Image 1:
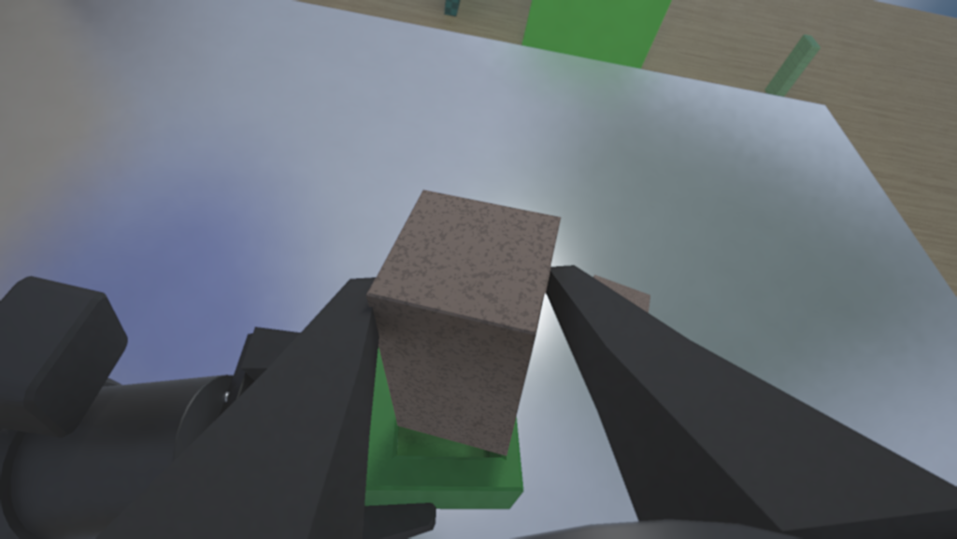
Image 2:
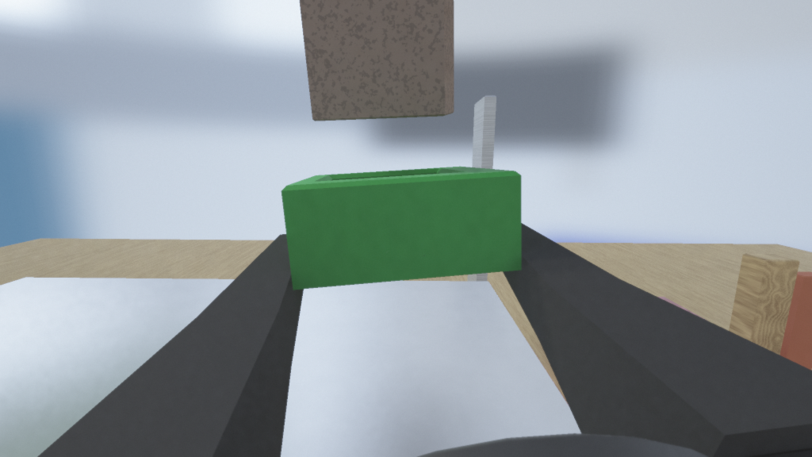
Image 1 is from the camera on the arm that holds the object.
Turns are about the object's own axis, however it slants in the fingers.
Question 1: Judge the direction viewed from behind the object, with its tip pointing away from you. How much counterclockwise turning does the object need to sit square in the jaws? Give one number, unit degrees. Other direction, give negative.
+21
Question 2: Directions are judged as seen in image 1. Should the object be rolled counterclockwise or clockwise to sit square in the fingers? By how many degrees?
21° counterclockwise
